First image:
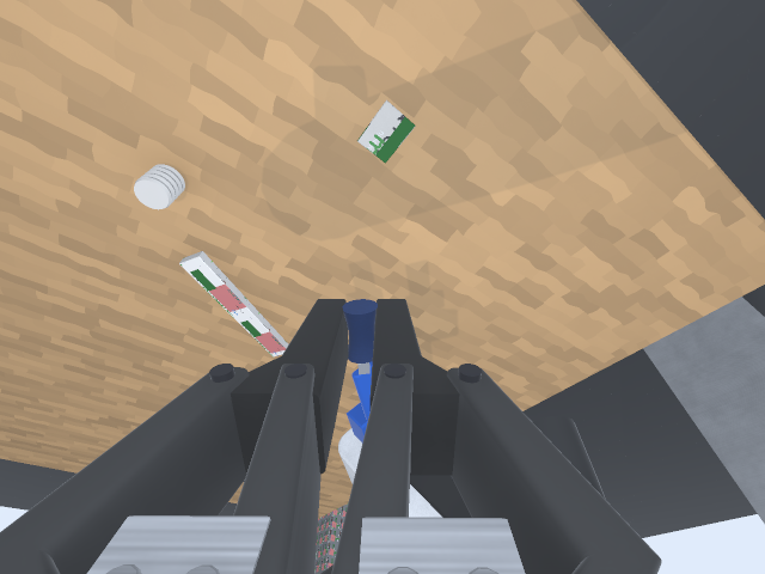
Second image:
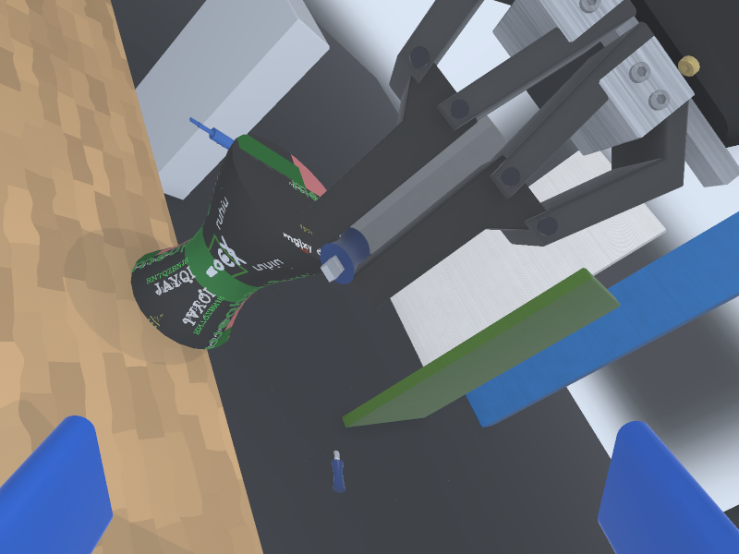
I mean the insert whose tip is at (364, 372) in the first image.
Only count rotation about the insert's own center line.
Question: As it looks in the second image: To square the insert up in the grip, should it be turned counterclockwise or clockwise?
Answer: counterclockwise
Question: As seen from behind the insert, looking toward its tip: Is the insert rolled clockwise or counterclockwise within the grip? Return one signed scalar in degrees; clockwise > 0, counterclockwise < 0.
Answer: -8
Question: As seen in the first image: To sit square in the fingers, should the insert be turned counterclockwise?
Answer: no
